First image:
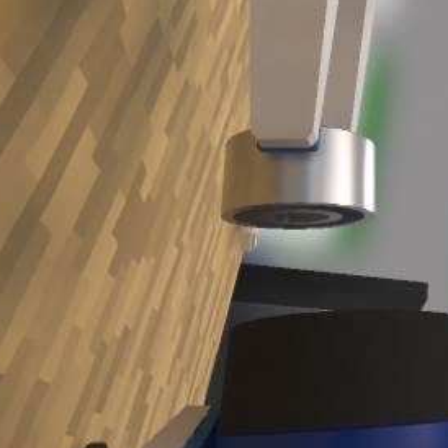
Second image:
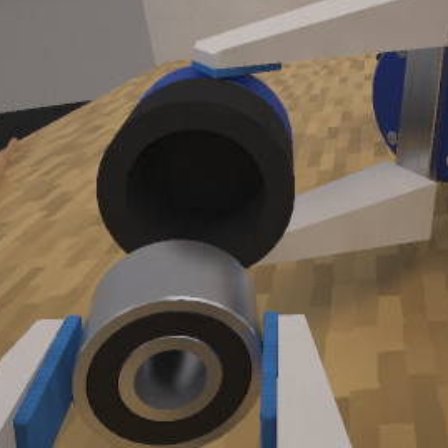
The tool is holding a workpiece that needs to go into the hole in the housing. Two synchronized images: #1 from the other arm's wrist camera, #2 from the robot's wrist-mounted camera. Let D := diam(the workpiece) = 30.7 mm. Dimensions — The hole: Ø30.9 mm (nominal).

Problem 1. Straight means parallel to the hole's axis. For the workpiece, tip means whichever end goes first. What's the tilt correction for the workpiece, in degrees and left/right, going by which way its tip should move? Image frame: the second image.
8° right

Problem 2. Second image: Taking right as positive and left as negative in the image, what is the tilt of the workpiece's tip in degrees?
-8°

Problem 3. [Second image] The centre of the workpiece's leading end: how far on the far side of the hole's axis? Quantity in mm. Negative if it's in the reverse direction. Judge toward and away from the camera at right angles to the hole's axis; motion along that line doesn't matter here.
11.3

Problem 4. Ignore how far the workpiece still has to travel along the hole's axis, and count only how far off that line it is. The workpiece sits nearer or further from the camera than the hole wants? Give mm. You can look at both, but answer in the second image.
Further, 11.3 mm.

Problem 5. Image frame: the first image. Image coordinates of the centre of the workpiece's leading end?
(300, 217)

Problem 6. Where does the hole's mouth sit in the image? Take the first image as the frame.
(353, 328)

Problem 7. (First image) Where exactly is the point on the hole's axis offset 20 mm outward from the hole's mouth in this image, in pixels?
(356, 227)

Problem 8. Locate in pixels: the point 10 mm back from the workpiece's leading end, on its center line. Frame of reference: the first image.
(302, 171)

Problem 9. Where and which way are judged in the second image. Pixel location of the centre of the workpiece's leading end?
(174, 312)

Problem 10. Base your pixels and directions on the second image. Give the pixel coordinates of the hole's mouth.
(196, 194)

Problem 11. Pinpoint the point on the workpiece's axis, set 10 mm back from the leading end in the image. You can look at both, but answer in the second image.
(172, 355)

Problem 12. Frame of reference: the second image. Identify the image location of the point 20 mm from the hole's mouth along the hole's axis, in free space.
(180, 249)

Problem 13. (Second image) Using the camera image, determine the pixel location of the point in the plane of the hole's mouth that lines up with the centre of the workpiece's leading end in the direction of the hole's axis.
(193, 240)

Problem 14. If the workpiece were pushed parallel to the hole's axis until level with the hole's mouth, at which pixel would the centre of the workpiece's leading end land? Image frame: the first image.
(292, 332)
